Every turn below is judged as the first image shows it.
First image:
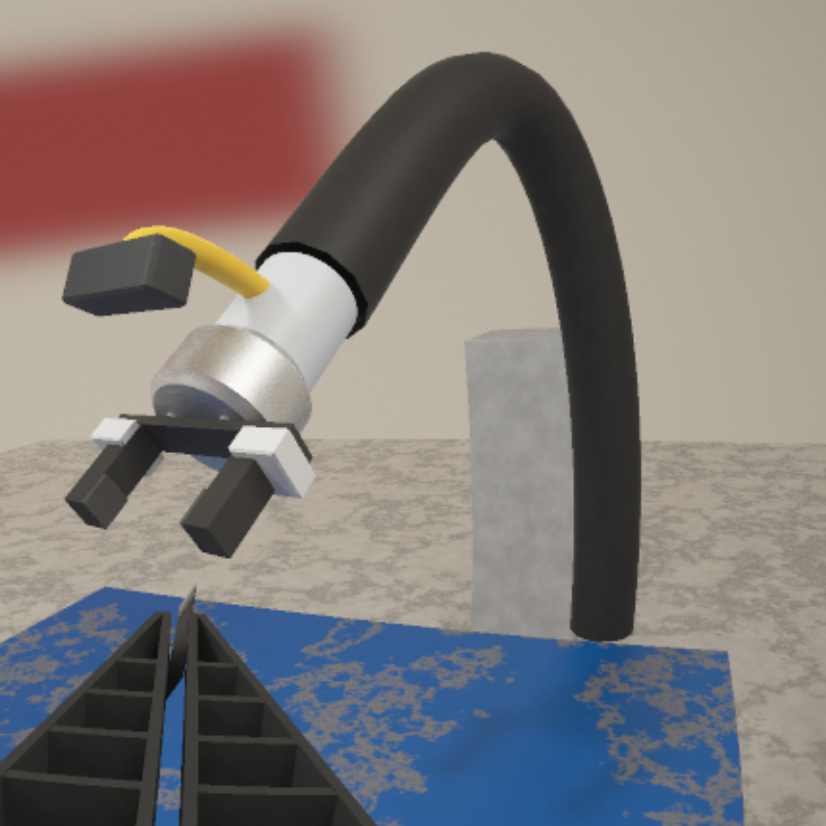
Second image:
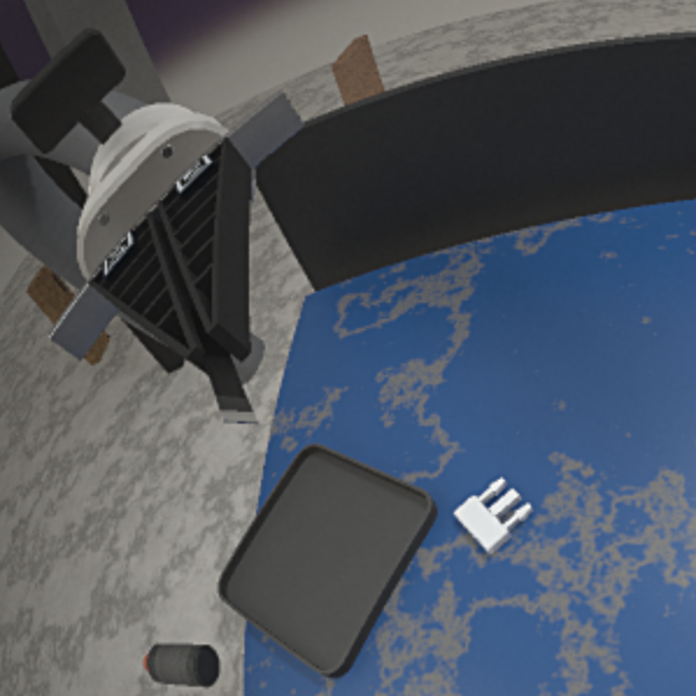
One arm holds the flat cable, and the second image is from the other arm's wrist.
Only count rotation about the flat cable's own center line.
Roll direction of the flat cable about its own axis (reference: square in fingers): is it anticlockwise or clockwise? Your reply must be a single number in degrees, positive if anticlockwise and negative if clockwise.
-29
